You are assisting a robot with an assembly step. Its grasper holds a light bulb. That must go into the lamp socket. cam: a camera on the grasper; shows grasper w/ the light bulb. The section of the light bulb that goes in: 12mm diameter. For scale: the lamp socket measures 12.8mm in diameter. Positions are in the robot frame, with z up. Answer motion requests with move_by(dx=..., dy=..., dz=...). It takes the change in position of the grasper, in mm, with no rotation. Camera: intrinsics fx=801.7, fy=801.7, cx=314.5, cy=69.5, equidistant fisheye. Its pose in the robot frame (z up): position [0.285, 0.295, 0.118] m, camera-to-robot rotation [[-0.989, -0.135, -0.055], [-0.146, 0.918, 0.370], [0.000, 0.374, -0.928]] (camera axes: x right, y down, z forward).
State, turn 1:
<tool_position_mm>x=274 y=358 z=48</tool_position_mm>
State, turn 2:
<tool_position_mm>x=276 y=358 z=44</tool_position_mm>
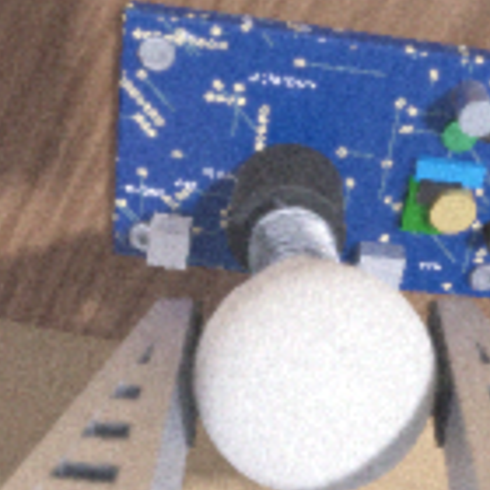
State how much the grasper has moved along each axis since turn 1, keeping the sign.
x=2 y=0 z=-4
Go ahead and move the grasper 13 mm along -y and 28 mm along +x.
move_by(dx=28, dy=-13, dz=0)
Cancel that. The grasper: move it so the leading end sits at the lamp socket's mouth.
move_by(dx=1, dy=0, dz=-1)
